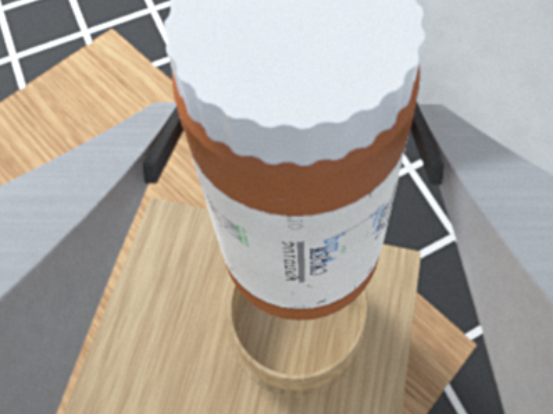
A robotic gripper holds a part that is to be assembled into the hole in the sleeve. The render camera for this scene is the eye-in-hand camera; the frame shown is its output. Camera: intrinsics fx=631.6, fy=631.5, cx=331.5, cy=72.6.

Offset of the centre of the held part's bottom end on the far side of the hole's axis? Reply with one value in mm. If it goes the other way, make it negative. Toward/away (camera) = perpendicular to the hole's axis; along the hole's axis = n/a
-1
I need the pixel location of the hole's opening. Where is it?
(297, 303)
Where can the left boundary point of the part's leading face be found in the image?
(231, 246)
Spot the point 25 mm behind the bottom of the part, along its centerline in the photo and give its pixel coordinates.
(301, 207)
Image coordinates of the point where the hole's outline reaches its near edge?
(300, 374)
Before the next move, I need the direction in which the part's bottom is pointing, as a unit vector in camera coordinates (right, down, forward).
[-0.03, 0.59, 0.80]
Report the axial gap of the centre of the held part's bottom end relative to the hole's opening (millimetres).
66 mm
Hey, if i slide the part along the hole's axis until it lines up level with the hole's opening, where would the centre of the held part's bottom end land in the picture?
(304, 306)
